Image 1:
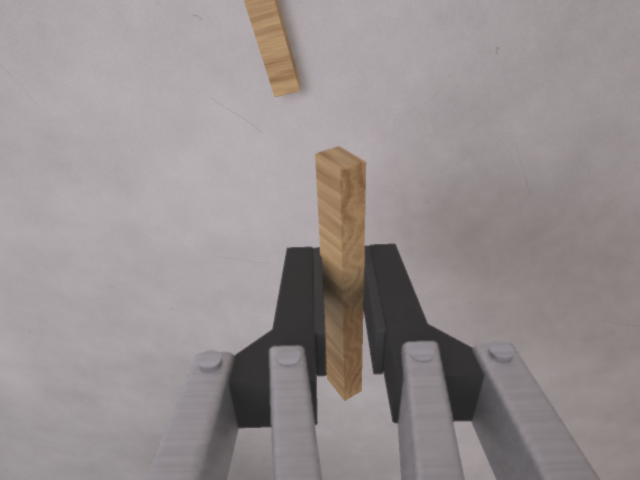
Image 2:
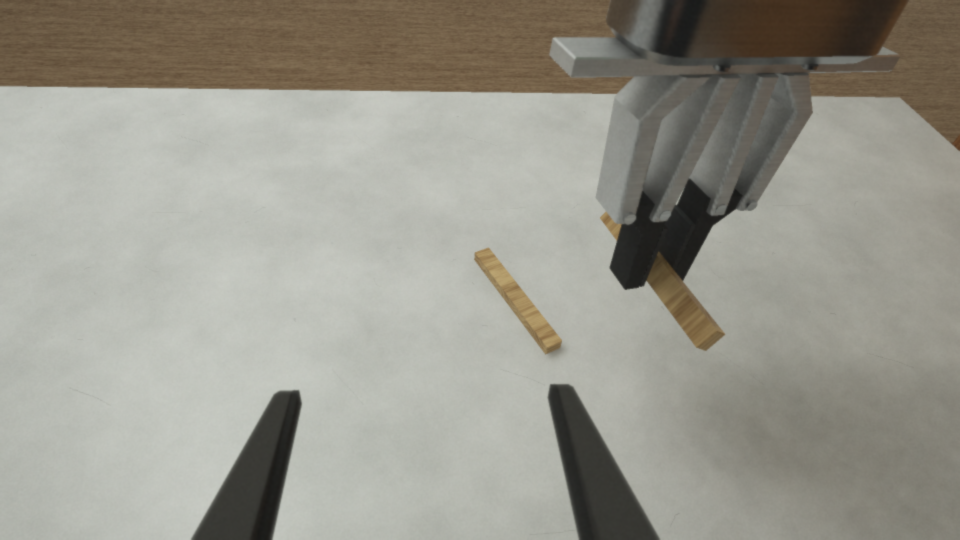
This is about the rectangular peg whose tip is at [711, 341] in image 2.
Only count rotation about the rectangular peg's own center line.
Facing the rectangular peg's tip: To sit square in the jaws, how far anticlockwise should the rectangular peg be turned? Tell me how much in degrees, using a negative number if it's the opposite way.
31
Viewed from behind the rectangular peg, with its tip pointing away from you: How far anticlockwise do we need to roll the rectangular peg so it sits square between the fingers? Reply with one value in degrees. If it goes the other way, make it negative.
-31
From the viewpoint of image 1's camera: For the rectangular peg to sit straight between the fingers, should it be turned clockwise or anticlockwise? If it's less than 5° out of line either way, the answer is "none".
clockwise
